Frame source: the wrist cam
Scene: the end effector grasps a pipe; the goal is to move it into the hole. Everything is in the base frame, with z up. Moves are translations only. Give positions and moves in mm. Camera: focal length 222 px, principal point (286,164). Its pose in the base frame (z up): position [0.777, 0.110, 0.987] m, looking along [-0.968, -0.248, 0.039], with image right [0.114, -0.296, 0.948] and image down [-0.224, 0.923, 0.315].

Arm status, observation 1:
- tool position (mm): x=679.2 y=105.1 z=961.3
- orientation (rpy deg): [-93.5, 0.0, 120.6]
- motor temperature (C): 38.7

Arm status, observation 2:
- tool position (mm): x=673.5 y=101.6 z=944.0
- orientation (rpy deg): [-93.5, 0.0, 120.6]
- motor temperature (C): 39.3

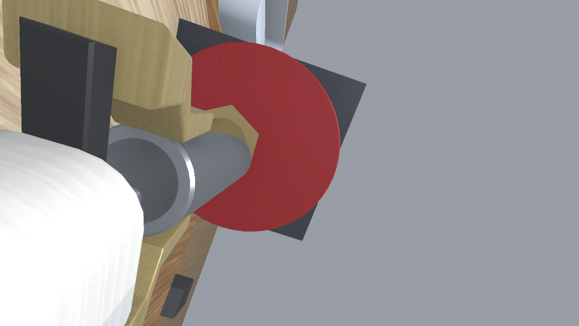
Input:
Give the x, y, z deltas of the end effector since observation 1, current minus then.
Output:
x=-5.7 y=-3.5 z=-17.3
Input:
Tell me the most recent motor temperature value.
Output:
39.3 C
